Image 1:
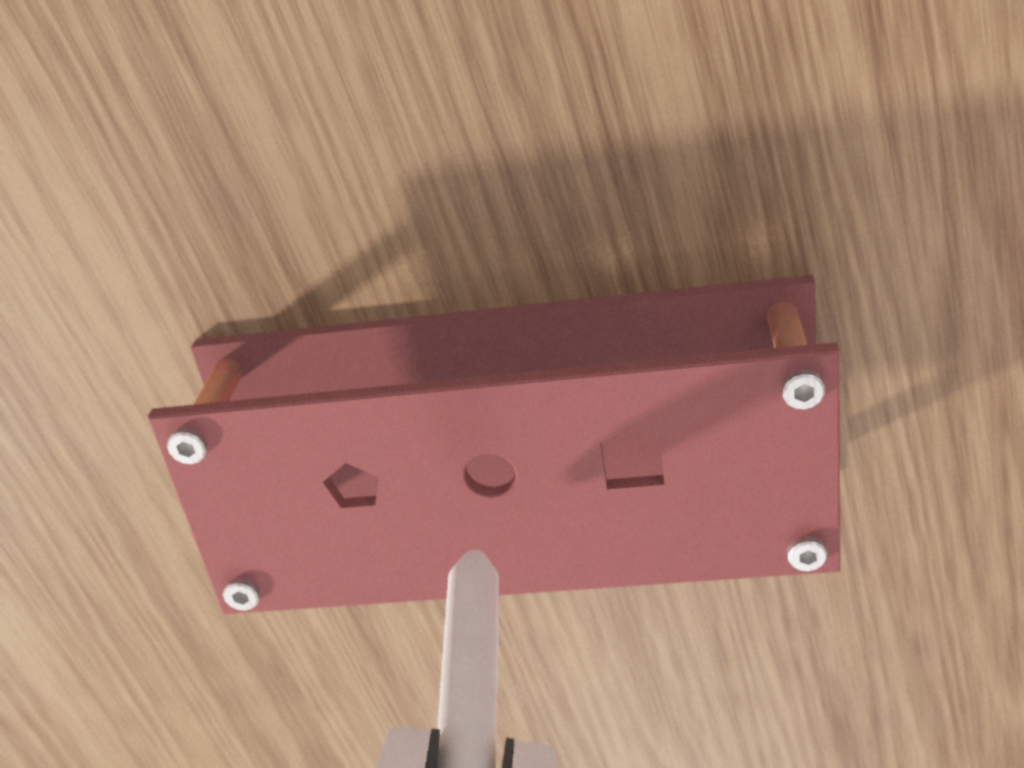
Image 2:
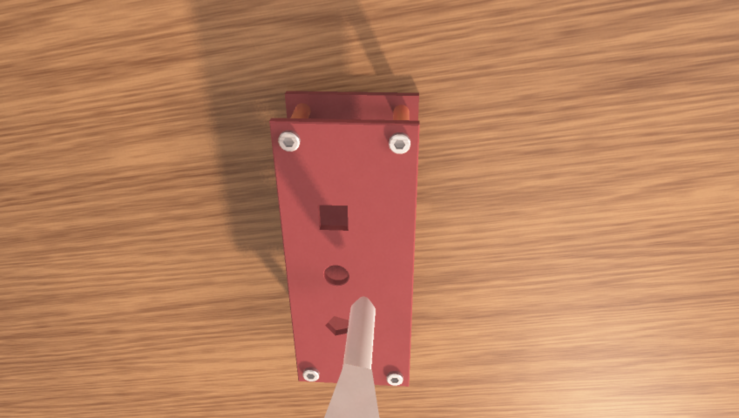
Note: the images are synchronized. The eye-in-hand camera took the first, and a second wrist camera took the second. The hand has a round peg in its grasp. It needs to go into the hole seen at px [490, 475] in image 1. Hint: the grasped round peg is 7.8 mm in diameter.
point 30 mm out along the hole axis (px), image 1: x=471, y=604
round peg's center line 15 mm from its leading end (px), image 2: x=360, y=331

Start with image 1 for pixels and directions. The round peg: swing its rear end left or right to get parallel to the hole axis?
left

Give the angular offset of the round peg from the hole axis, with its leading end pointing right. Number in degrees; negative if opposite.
-4
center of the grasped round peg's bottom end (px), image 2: x=363, y=301
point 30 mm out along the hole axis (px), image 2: x=323, y=340
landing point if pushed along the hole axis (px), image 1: x=479, y=525

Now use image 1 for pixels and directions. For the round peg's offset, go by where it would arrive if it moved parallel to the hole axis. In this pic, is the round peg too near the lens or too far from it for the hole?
Too far

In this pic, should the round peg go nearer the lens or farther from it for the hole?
Nearer

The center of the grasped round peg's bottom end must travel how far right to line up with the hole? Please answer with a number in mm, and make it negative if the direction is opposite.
1

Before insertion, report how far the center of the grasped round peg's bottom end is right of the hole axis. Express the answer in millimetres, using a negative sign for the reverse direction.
-1
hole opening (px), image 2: x=336, y=275
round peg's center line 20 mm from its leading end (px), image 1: x=470, y=650
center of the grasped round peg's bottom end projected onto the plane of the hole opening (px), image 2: x=365, y=284
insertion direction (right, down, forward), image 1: [0.07, -0.53, 0.85]
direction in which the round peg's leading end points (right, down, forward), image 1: [0.00, -0.53, 0.85]
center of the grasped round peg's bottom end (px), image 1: x=474, y=558

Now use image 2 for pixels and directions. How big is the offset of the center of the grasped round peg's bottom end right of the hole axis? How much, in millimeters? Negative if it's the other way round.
10

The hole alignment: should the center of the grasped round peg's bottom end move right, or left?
left
